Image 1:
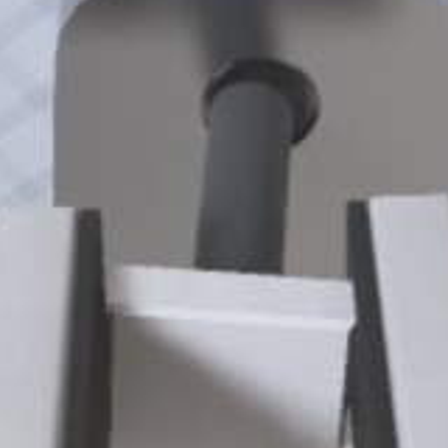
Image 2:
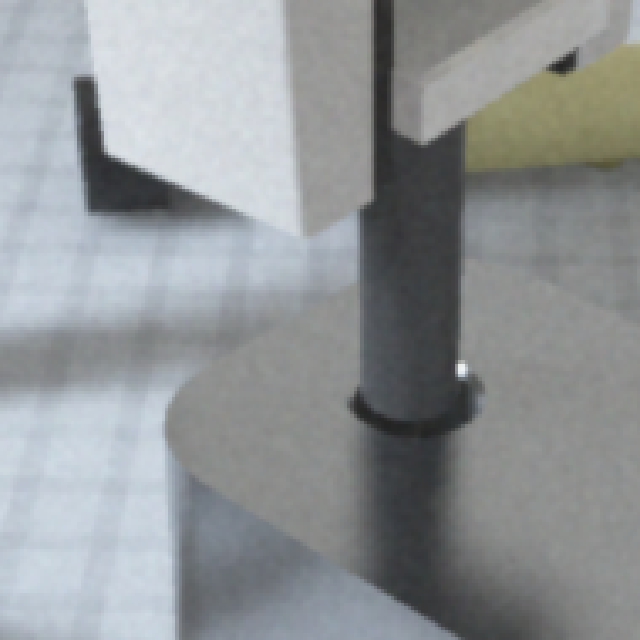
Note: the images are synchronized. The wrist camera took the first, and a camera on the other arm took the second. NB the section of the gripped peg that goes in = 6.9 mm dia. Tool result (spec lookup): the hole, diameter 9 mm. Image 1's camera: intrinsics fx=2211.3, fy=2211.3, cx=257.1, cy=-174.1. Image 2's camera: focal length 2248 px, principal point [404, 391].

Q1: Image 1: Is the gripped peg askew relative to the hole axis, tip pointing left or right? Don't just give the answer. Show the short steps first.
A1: Tip at [251, 110]
30 mm back along its center line: [229, 365]
If it were straight, that would be at [263, 348]
The difference has a component of 34.9 px left
At about 13.94 px/mm, that's 34.9 / 13.94 = 2.5 mm
Its tail end leans asin(2.5 / 30) = 5° that way, so its tip points right
So: Right
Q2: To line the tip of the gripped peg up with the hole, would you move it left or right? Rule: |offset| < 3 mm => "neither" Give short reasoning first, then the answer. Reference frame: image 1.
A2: Tip at [251, 110], hole at [260, 106]
Gap along the axis ≈ 0.4 mm
Pushed straight in, it lands at [251, 107]
Its miss has a component of 8.9 px left
Scale that way ≈ 11.93 px/mm
Offset = 8.9 / 11.93 = 0.7 mm
So: neither
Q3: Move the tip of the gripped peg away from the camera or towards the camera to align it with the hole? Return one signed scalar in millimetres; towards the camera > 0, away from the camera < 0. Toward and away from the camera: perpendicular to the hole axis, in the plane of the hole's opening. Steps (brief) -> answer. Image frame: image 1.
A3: Image 1: tip at [251, 110], hole at [260, 106]
Image 2: tip at [409, 395], hole at [415, 394]
Let g be the gap along the axis, d the offset away from image 1's camera, and s the offset to the right in image 1
s ≈ -0.7 mm
In image 1 it looks 0.3 mm out along the axis: 0.56 g + 0.83 d = 0.3
In image 2 it looks 0.0 mm out along the axis: 0.81 g - 0.34 d + 0.47 s = 0.0
Solving: g = 0.4 mm, d = 0.1 mm
So: 0.1
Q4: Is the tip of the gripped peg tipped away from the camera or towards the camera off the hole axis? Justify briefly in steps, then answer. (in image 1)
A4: If it were straight, the gripped peg would be seen about 34° from end-on
It's seen about 38° from end-on
Its tail end leans 38 - 34 = 4° away from the camera, so its tip points towards the camera
So: Towards
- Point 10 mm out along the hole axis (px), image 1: [264, 177]
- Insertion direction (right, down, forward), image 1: [-0.03, -0.45, 0.89]
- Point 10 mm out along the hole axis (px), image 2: [417, 275]
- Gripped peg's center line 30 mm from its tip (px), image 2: [412, 29]
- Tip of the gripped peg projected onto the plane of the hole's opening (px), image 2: [409, 400]
